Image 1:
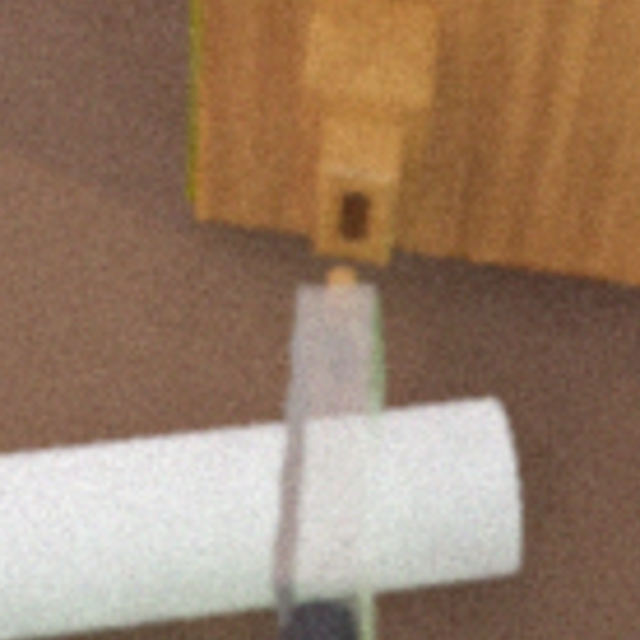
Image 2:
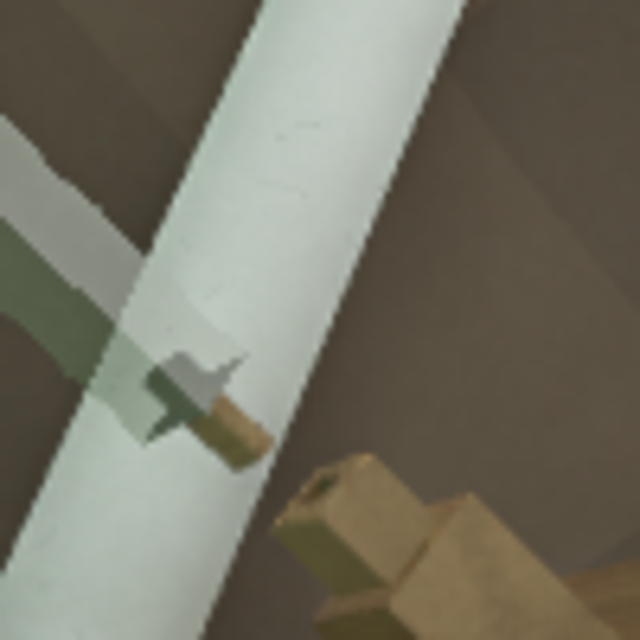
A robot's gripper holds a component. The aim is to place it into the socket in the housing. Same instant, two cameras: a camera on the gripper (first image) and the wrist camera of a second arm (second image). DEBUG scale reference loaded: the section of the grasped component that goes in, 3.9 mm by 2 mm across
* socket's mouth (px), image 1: [354, 218]
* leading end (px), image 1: [345, 290]
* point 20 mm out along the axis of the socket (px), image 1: [337, 388]
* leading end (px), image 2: [255, 457]
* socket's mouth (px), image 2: [317, 489]
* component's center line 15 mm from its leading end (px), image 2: [93, 302]
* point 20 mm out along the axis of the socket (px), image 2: [99, 277]
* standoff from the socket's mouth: 0.0037 m
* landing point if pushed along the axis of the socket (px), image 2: [294, 495]
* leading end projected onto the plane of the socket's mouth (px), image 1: [348, 261]
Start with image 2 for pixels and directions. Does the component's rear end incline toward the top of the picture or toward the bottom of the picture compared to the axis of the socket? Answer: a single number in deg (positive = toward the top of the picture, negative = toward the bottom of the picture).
0
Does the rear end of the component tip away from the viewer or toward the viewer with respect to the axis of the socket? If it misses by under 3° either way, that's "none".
none
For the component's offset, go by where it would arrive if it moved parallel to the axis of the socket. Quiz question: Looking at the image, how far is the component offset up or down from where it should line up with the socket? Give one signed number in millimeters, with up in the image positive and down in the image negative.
-1.3 mm
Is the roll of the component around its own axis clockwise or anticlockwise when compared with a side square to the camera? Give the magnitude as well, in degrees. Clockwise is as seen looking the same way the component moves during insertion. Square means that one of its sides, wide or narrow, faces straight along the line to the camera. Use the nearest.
Hard to tell from this view: probably between 1° anticlockwise and 51° anticlockwise. I'd look again from closer, or from another side.
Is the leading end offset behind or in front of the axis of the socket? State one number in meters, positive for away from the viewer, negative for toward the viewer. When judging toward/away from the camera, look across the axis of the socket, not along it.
+0.0035
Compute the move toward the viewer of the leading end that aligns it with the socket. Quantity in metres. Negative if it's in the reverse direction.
+0.0035
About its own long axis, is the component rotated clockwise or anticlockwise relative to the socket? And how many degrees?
11° anticlockwise
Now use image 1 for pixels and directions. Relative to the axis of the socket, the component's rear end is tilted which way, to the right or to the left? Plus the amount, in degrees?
1° right
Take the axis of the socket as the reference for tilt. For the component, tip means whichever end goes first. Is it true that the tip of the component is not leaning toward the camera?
Yes
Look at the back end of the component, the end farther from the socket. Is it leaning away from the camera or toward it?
Toward it
